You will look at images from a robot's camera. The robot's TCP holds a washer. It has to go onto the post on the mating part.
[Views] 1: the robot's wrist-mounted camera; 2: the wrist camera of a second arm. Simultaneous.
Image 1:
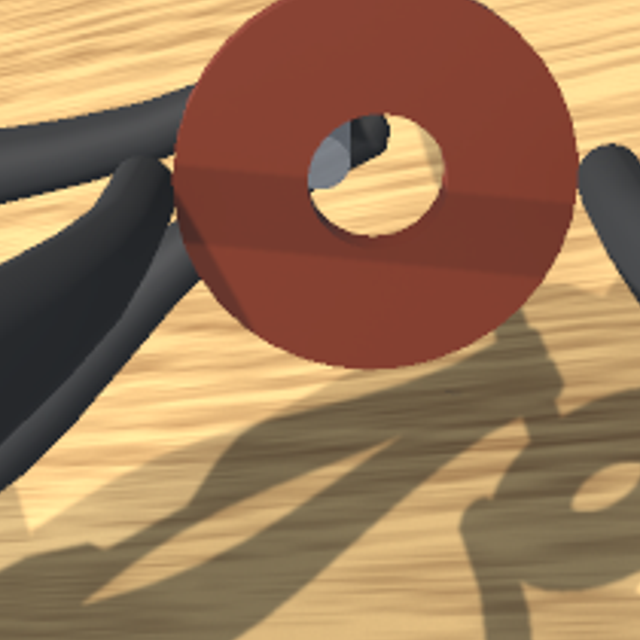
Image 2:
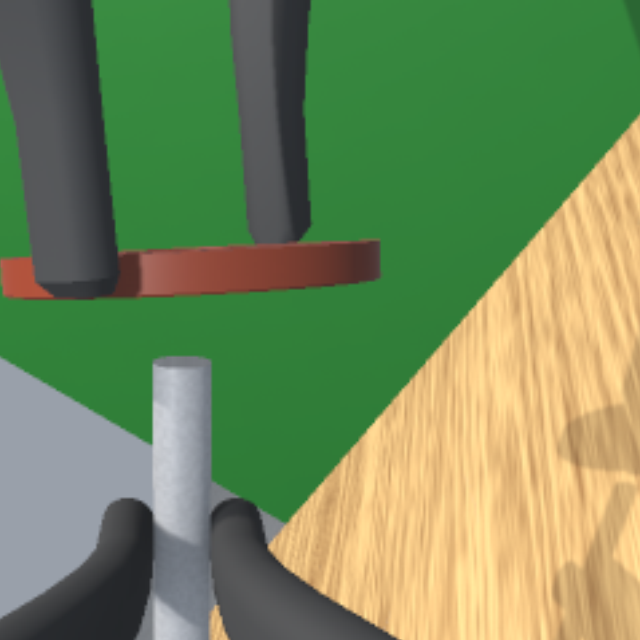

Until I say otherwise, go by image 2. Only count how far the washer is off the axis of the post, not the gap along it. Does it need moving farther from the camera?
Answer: No.
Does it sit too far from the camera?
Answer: Yes.
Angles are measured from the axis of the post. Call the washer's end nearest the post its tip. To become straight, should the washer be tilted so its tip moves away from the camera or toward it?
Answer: It should be tilted so its tip moves away from the camera.
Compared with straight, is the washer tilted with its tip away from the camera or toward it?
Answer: It's tilted with its tip toward the camera.
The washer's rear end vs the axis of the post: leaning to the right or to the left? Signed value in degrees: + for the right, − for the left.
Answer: -3
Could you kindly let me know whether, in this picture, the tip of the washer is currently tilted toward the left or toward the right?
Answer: The tip is tilted toward the right.
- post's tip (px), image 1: (321, 162)
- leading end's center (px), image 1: (374, 170)
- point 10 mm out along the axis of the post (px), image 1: (318, 195)
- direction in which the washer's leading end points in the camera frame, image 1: [-0.09, -0.25, 0.96]
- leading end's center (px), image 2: (191, 286)
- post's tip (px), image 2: (182, 362)
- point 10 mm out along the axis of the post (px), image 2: (182, 280)
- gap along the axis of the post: 8.2 mm
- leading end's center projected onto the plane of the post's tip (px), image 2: (191, 350)
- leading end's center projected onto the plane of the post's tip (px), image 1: (374, 145)
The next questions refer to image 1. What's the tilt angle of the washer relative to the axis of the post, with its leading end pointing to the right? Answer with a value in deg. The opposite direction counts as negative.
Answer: -4
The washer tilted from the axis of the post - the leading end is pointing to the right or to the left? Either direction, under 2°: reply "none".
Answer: left
